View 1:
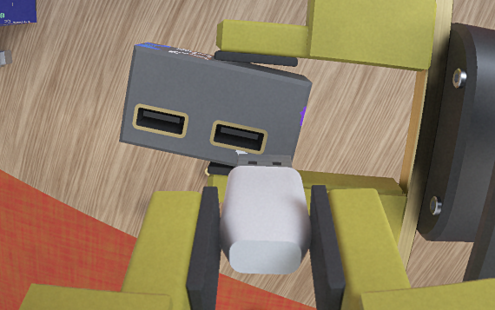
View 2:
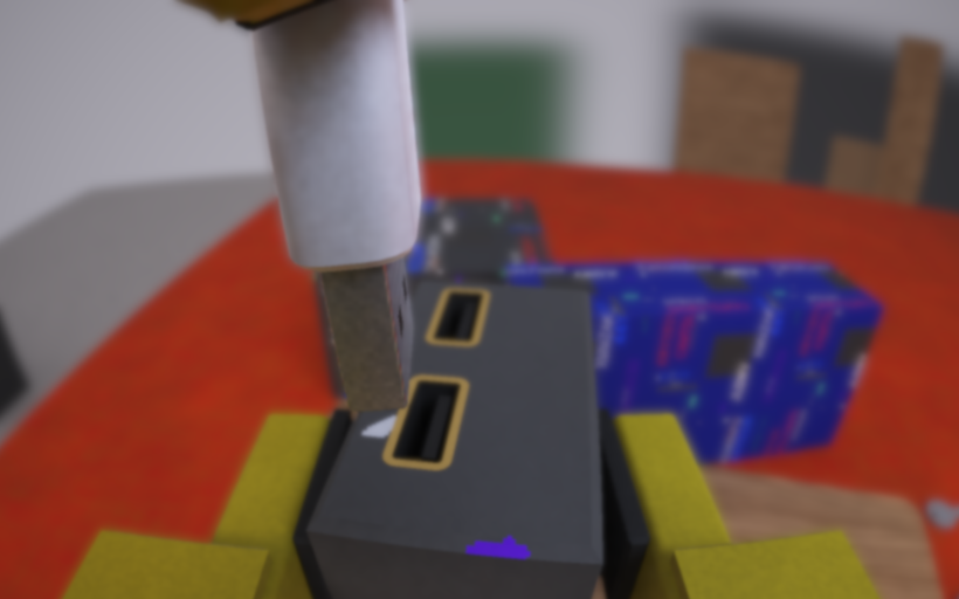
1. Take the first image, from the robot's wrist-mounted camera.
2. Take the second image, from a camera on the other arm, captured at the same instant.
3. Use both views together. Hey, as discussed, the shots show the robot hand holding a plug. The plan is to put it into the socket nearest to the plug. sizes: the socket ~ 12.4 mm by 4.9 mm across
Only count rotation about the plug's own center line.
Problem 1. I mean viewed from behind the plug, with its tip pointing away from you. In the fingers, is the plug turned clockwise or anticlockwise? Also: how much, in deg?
Clockwise, 3°
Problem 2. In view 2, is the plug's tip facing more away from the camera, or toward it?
Away
